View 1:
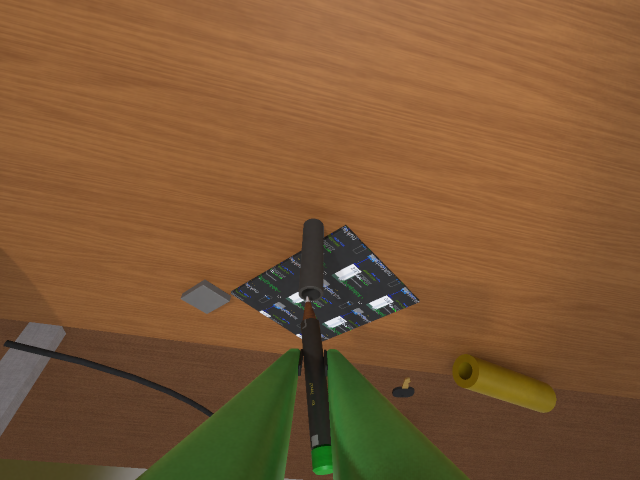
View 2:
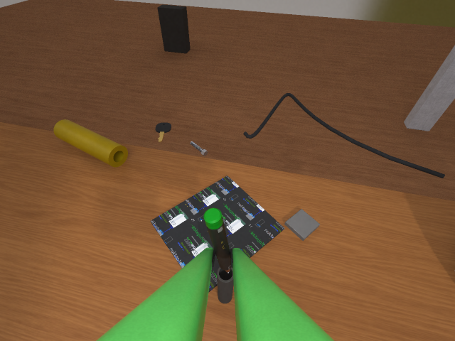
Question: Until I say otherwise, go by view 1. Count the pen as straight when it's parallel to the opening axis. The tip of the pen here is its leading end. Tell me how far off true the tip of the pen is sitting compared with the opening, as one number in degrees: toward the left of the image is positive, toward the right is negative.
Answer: 7°
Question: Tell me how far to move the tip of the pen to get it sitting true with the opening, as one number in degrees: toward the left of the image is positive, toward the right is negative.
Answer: -7°
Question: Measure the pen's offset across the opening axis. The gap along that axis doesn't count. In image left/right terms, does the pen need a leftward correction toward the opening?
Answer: No
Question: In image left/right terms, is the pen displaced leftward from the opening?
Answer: Yes
